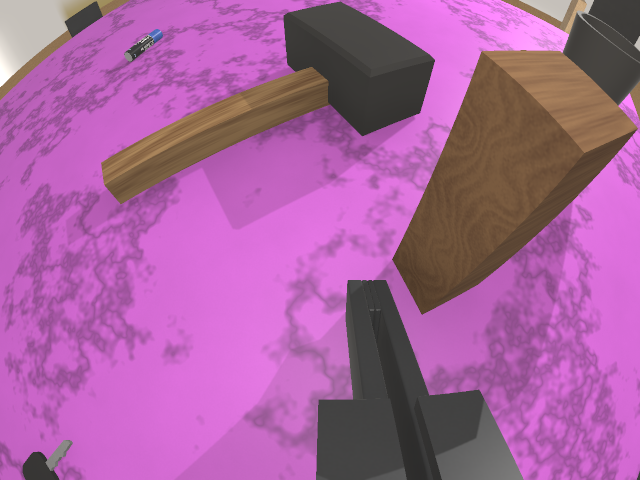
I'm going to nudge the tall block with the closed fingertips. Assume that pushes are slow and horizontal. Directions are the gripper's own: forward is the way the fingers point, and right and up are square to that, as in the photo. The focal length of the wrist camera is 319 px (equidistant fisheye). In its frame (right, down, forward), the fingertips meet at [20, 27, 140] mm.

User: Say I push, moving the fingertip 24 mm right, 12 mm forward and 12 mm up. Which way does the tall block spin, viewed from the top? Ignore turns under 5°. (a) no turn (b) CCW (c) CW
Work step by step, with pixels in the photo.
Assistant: The push goes from [365, 300] to [413, 265].
In the photo, it goes mostly right.
The center of mass is at [485, 213]. Projected to the push's height, it's at [444, 263].
The push's line passes above the center of mass.
Pushing right, above the center of mass, turns it clockwise.
Answer: c
